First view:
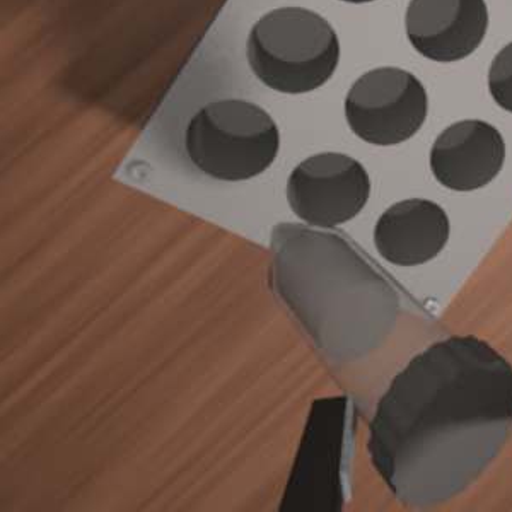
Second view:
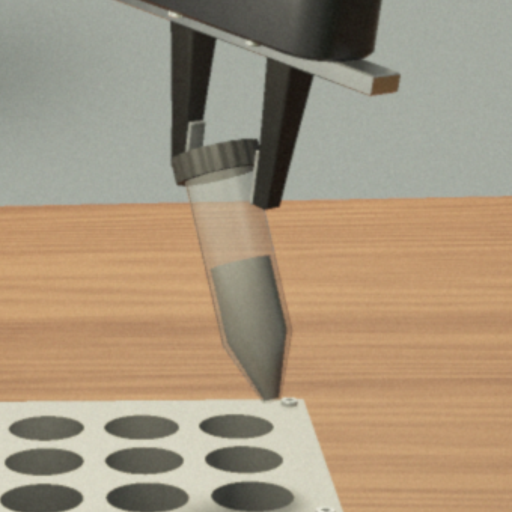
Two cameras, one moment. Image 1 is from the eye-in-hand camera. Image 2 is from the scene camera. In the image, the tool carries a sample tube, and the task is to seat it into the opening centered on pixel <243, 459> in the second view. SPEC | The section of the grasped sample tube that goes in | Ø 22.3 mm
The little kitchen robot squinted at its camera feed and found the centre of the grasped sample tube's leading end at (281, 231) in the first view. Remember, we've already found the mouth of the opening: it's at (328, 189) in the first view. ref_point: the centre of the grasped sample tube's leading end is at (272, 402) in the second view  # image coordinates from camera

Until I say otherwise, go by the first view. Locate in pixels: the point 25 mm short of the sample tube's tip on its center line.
(322, 277)

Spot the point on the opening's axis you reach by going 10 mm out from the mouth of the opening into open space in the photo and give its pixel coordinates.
(330, 205)

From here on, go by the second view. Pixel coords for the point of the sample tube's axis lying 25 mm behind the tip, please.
(254, 323)

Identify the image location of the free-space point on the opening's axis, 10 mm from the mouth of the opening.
(244, 429)

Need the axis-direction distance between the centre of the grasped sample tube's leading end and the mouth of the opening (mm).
23 mm

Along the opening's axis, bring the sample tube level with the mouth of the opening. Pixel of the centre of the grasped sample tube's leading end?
(270, 471)

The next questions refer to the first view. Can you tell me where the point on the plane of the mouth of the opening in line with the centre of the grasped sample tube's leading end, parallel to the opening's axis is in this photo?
(283, 192)

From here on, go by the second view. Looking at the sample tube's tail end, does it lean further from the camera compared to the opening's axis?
Yes

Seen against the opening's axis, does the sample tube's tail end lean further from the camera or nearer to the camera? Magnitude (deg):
Further, 19 degrees

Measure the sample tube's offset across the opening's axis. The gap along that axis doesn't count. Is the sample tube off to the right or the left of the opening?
It's off to the right.

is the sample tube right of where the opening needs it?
yes

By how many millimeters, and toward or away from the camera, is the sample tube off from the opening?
10 mm toward the camera.

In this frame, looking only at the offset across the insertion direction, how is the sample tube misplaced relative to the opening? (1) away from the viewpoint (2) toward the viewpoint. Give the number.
2

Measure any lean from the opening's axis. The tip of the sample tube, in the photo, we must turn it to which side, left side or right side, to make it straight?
left

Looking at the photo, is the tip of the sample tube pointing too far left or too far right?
It's pointing too far right.
